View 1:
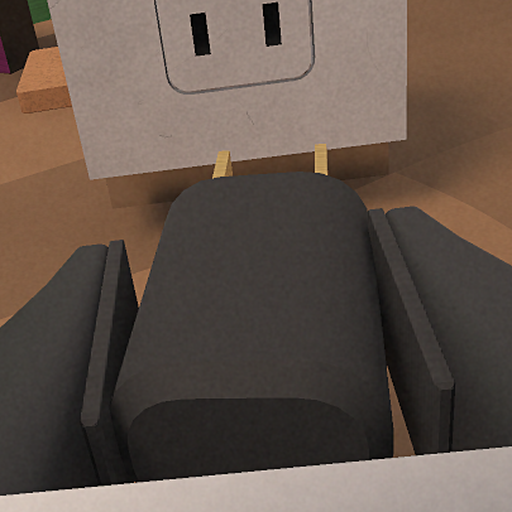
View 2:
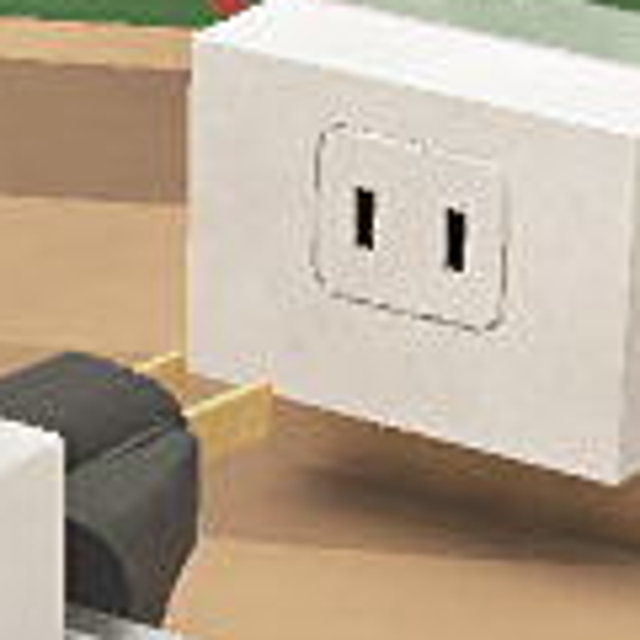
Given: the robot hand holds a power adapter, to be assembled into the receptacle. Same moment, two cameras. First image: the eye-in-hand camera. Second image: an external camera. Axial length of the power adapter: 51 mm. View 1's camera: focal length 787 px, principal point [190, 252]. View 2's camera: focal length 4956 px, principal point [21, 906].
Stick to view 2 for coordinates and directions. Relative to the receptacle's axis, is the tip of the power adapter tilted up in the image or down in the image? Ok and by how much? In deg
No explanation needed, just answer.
down, 4°

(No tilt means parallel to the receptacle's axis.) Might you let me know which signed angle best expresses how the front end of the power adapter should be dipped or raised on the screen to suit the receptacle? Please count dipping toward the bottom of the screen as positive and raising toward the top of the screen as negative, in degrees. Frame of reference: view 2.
-4°

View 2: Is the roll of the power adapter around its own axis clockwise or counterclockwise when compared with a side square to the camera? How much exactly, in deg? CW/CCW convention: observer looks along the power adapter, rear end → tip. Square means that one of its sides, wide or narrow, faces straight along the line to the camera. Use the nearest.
clockwise, 32°

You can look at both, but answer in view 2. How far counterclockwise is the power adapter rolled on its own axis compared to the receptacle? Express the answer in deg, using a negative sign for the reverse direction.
0

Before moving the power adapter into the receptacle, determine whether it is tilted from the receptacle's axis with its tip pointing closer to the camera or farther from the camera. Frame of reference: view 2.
closer
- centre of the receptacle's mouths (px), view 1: [236, 29]
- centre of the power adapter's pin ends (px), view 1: [273, 167]
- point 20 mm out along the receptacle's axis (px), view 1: [242, 68]
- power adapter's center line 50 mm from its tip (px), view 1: [247, 447]
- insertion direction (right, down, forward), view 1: [0.00, -0.54, 0.84]
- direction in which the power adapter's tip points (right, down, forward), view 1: [0.13, -0.55, 0.82]
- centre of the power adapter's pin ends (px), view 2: [225, 391]
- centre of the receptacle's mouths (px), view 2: [409, 229]
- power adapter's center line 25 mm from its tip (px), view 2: [75, 453]
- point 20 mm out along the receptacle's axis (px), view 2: [318, 277]
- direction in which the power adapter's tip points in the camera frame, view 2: [0.69, -0.34, 0.64]
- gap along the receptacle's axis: 4.3 cm
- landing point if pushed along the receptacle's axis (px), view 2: [424, 281]
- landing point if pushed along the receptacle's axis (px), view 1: [252, 61]
